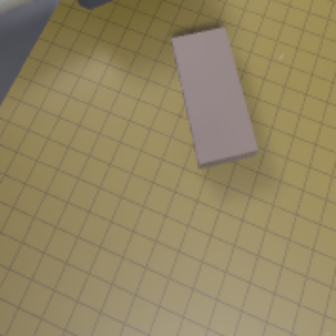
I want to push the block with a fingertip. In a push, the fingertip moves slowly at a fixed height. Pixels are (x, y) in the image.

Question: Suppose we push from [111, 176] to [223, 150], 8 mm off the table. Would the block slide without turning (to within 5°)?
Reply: No.

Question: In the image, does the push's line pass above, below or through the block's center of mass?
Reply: Below it

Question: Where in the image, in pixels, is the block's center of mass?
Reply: [212, 96]

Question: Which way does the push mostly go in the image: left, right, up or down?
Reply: right
